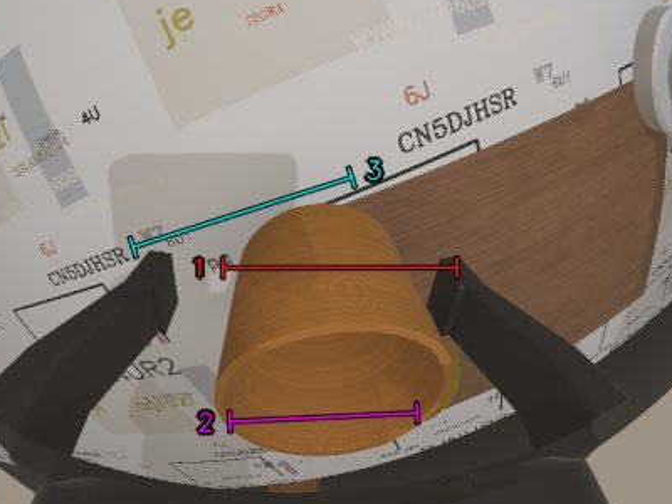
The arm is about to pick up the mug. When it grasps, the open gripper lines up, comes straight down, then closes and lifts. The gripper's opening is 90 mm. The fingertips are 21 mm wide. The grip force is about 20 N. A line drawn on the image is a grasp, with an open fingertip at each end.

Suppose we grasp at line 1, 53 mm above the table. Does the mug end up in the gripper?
No
